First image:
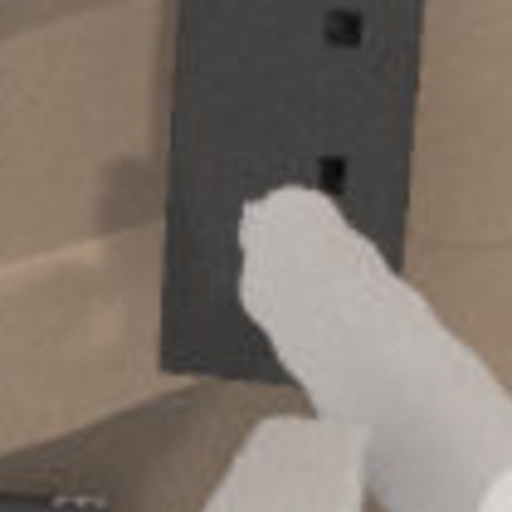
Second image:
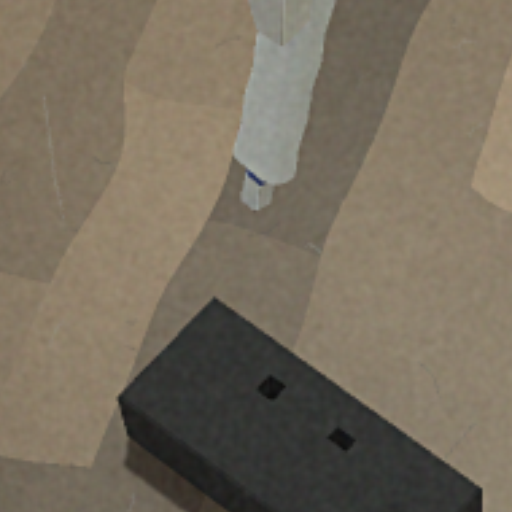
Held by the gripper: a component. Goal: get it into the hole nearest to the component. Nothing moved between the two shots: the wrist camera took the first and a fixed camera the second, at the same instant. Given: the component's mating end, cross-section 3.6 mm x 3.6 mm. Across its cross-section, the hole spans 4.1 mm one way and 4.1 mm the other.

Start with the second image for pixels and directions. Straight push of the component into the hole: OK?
No. Tilt the component's back end 16 deg to the left and 14 deg nearer to the camera, pivoting on its tip. Twist it 7 deg anticlockwise, as seen from its back end. Shift the component 2.3 mm to the left and 2.4 mm further from the camera. Then slide it straight in.
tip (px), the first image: (263, 224)
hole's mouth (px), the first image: (342, 28)
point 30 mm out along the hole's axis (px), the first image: (314, 84)
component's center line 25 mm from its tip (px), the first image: (349, 331)
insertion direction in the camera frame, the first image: [0.09, -0.22, 0.97]
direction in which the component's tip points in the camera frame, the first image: [-0.28, -0.24, 0.93]
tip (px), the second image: (255, 201)
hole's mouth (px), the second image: (271, 387)
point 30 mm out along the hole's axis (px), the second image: (257, 306)
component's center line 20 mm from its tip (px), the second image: (276, 106)
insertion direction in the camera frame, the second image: [0.00, 0.47, 0.88]
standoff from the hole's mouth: 67.4 mm
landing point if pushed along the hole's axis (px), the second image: (285, 397)
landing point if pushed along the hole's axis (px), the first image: (342, 58)

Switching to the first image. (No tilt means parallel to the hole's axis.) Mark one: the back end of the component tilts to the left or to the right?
right

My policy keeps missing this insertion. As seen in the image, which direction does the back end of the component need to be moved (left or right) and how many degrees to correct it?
Left, 21 degrees
